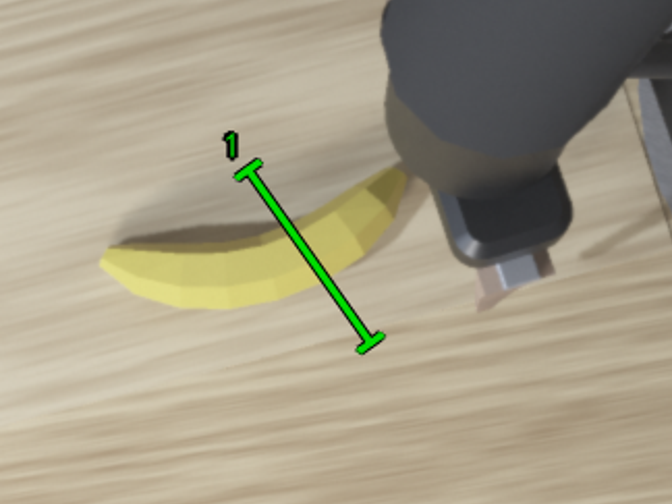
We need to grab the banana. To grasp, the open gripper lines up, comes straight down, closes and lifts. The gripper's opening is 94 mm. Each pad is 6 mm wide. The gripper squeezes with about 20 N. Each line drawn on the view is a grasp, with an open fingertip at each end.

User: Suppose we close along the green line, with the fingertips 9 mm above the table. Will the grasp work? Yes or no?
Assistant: Yes
